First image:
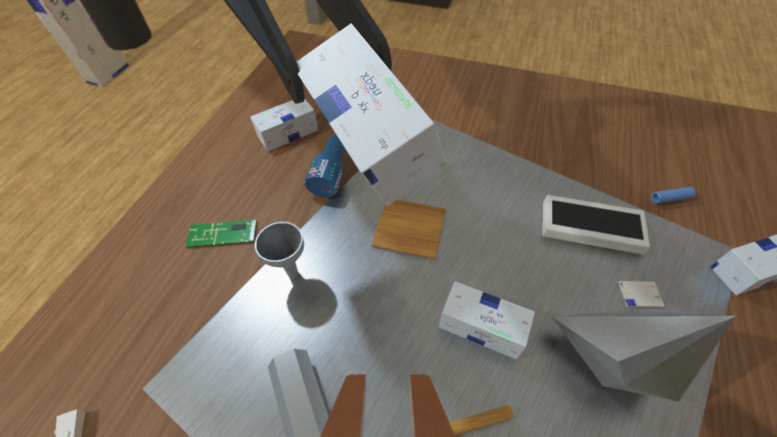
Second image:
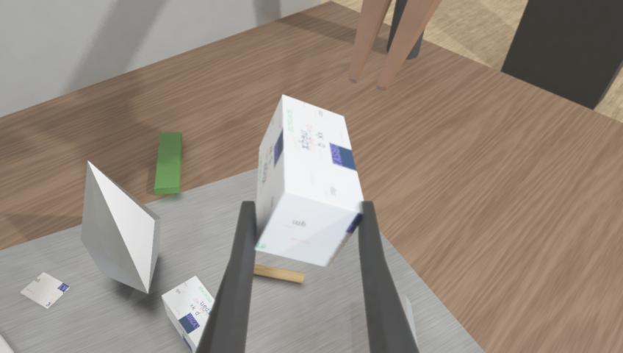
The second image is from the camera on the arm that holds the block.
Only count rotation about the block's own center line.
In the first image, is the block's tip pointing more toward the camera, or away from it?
Toward

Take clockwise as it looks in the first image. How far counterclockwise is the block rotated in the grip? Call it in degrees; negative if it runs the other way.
23.5

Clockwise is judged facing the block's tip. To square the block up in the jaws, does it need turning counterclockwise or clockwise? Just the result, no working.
Clockwise

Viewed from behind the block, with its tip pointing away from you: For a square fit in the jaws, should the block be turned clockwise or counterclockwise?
Counterclockwise
